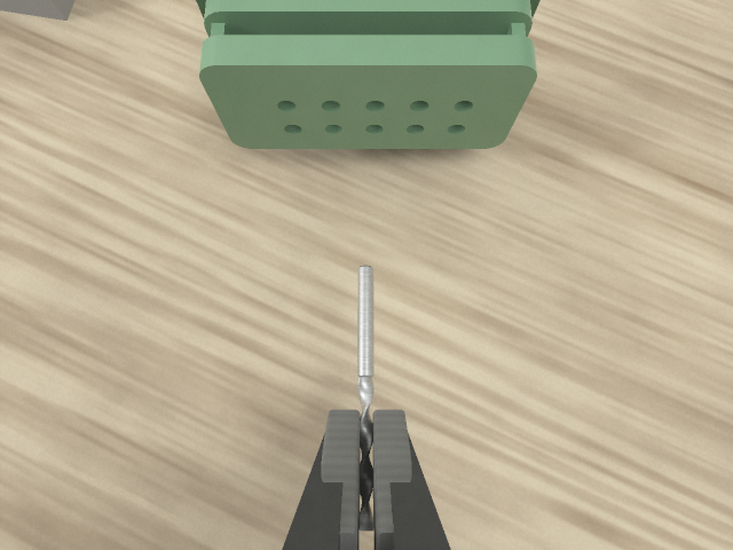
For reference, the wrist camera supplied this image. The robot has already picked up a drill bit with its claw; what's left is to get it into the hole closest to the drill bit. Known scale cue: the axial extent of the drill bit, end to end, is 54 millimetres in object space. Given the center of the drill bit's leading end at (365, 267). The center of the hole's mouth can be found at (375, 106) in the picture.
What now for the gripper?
Move the drill bit 2 mm to the right and 1 mm nearer to the camera. Then slide it straight in.

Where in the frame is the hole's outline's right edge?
(384, 106)

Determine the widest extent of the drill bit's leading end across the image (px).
16 px

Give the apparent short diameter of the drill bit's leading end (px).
4 px

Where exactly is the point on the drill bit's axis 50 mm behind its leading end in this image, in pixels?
(365, 508)

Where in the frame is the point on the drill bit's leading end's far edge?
(365, 269)

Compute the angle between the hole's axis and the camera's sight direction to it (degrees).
57°

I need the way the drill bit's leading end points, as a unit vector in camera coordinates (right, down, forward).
[0.00, -0.97, 0.25]

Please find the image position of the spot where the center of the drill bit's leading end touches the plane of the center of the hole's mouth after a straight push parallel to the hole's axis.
(365, 109)

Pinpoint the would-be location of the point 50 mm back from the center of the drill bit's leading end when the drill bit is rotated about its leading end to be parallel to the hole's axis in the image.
(365, 508)
